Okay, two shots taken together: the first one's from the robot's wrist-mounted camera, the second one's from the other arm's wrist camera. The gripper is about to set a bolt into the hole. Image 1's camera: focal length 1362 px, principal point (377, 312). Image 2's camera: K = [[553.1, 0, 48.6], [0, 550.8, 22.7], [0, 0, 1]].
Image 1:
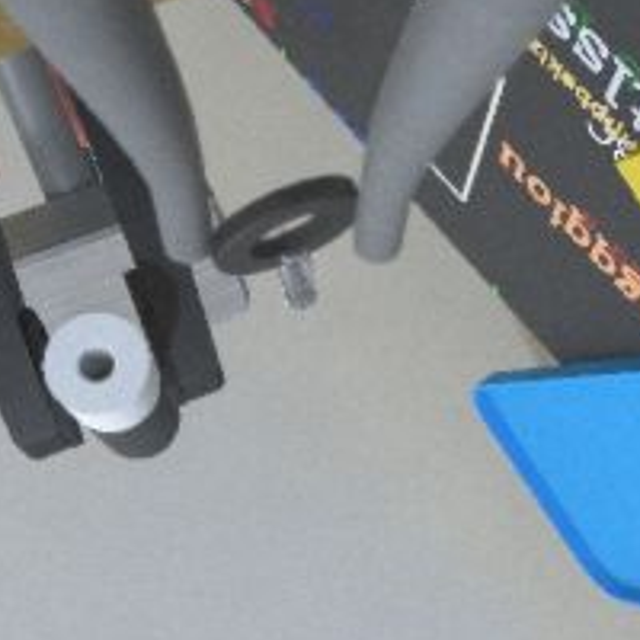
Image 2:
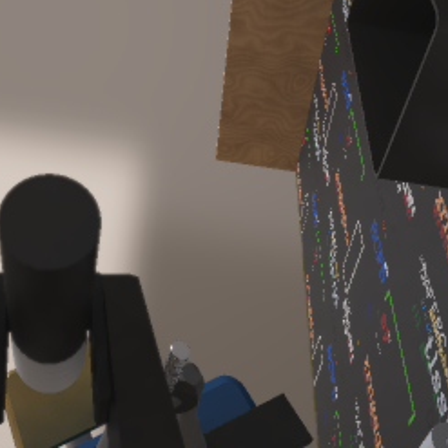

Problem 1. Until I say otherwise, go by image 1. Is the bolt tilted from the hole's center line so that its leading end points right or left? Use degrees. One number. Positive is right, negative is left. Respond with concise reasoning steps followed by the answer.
Leading end at (301, 295)
30 mm back along its center line: (284, 217)
If it were straight, that would be at (302, 228)
The difference has a component of 17.3 px left
At about 9.58 px/mm, that's 17.3 / 9.58 = 1.8 mm
Its back end leans asin(1.8 / 30) = 3° that way, so its leading end points right
So: 3
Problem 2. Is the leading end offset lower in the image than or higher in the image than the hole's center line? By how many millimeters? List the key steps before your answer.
Leading end at (301, 295), hole at (96, 363)
Gap along the axis ≈ 10.7 mm
Pushed straight in, it lands at (300, 314)
Its miss has a component of 51.7 px up in the image
Scale that way ≈ 7.4 px/mm
Offset = 51.7 / 7.4 = 7.0 mm
So: 7.0 mm higher
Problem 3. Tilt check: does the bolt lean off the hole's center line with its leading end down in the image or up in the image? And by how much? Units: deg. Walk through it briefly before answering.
Leading end at (301, 295)
30 mm back along its center line: (284, 217)
If it were straight, that would be at (302, 228)
The difference has a component of 11.3 px up in the image
At about 9.18 px/mm, that's 11.3 / 9.18 = 1.2 mm
Its back end leans asin(1.2 / 30) = 2° that way, so its leading end points down in the image
So: 2° down
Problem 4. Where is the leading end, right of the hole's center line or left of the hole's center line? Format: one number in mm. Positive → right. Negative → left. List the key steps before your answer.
Leading end at (301, 295), hole at (96, 363)
Gap along the axis ≈ 10.7 mm
Pushed straight in, it lands at (300, 314)
Its miss has a component of 203.0 px right
Scale that way ≈ 7.59 px/mm
Offset = 203.0 / 7.59 = 26.7 mm
So: 26.7
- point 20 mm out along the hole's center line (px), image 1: (71, 332)
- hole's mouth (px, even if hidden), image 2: (49, 351)
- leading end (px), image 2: (180, 350)
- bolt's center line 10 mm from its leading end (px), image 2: (172, 369)
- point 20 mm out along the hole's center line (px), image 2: (49, 384)
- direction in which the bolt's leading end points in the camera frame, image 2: [0.04, -0.79, -0.62]
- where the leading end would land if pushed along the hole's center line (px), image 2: (189, 330)
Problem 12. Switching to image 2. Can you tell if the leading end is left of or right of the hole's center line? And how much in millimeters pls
24.6 mm right
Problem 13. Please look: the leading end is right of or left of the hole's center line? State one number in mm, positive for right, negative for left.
24.6
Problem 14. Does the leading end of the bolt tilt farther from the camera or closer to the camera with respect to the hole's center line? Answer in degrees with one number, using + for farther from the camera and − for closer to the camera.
4
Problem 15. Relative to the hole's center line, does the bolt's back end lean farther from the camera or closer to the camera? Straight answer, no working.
closer
